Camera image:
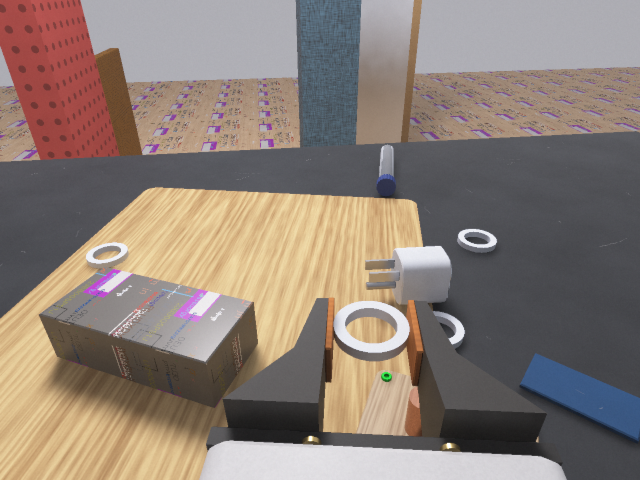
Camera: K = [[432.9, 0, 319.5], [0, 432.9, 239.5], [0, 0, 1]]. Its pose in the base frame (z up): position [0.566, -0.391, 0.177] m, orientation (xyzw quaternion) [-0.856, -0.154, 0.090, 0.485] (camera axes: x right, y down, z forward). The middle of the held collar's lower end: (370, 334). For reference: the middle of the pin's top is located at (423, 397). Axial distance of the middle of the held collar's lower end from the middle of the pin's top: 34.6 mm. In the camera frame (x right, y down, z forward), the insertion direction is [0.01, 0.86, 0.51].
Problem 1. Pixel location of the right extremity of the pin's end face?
(437, 400)
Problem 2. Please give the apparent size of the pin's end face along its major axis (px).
29
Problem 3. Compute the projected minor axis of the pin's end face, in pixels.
22
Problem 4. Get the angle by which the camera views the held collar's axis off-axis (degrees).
47
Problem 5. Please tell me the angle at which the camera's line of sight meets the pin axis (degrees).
41
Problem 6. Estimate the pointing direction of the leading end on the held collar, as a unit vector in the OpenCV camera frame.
[0.01, 0.86, 0.51]
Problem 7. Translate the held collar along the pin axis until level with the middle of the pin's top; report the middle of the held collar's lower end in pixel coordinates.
(365, 398)
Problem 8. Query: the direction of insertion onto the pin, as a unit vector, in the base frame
[0.00, 0.00, -1.00]
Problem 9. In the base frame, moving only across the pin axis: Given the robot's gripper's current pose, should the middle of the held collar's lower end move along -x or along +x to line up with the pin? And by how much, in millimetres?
21.7 mm +x
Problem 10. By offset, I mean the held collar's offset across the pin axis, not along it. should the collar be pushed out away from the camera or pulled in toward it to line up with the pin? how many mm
pushed out away from the camera, 5.7 mm
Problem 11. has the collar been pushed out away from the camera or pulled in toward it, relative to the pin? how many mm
pulled in toward the camera, 5.7 mm
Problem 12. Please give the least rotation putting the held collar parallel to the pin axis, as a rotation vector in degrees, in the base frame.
[0, 0, 0]
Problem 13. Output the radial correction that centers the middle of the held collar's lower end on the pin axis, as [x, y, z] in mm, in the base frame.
[21.7, 8.2, 0.0]
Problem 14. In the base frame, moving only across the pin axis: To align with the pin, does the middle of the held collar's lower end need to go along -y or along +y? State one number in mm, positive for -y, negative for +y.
-8.2
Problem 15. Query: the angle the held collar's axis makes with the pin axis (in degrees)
0
